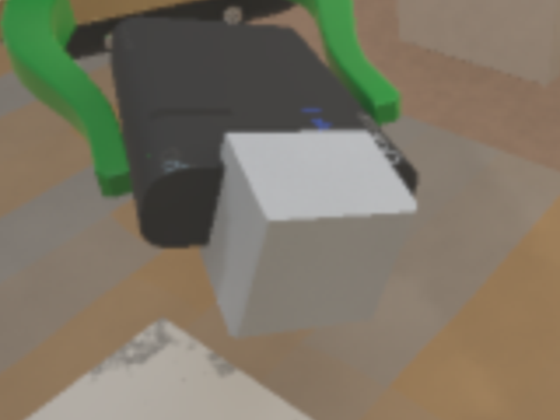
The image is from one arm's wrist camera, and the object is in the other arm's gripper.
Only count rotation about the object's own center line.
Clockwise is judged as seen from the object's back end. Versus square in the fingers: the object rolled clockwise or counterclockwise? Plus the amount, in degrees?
19 degrees counterclockwise
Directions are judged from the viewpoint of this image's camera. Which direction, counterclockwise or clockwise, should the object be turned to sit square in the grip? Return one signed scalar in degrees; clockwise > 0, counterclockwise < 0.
-19
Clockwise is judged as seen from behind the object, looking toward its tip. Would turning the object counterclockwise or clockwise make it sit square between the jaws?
clockwise
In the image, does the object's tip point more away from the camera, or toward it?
toward
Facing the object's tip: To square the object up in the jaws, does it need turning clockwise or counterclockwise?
counterclockwise
